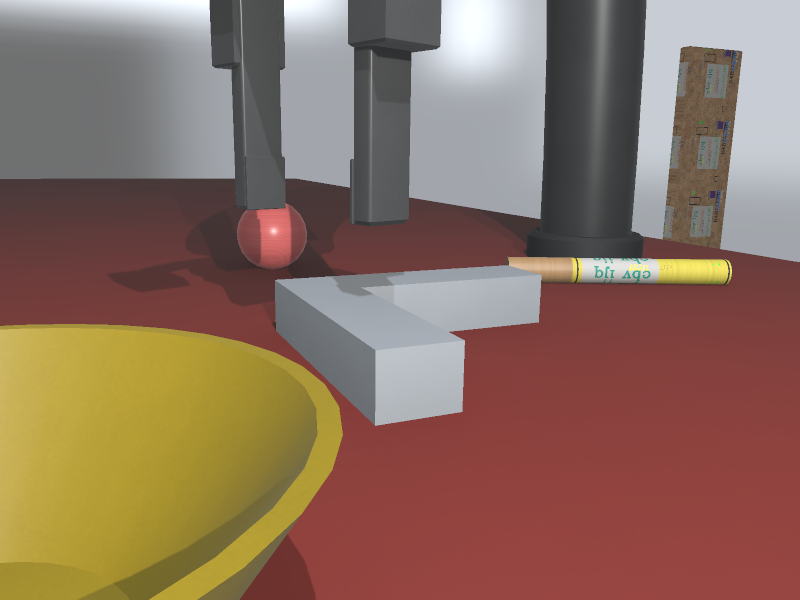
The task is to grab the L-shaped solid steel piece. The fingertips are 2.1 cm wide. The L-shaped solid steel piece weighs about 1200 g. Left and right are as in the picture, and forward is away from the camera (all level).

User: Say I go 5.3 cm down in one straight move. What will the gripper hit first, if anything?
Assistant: The L-shaped solid steel piece
